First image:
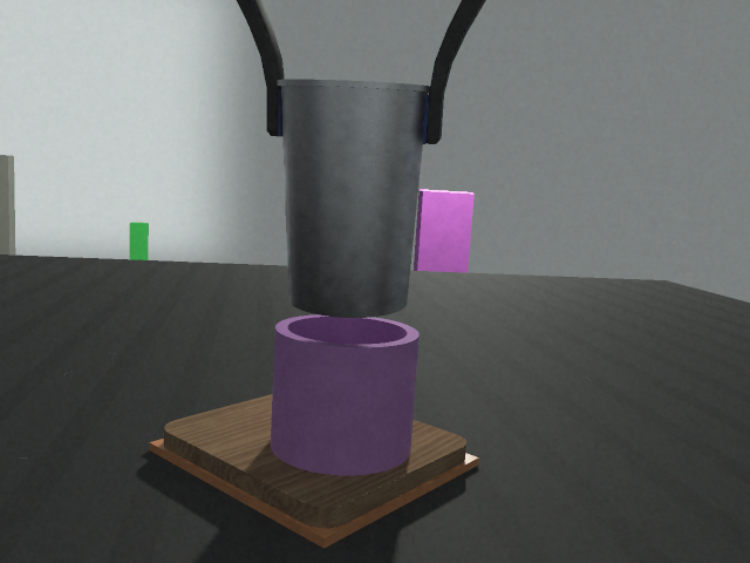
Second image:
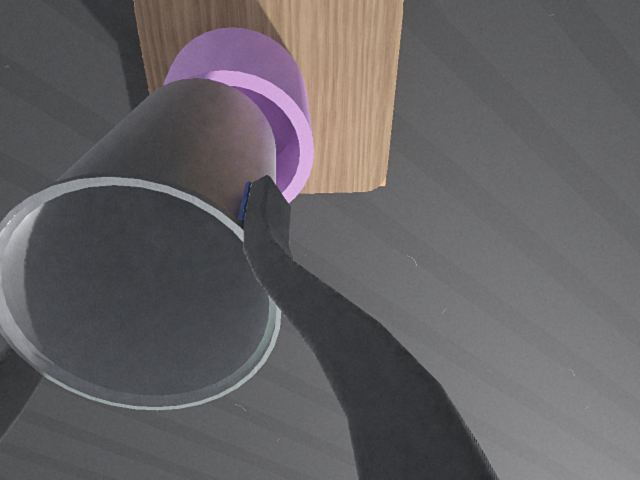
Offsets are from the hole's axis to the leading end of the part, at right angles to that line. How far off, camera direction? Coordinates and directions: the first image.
11.1 mm too close to the camera.
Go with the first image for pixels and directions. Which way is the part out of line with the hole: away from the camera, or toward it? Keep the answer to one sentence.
It is out of line toward the camera.
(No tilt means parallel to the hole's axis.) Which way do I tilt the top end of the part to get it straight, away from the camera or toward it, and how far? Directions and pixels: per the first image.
Away from the camera, 6 degrees
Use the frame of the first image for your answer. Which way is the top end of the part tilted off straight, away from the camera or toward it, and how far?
Toward the camera, 6 degrees
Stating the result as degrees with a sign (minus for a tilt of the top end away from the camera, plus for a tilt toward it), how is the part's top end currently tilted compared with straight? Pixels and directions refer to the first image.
+6°
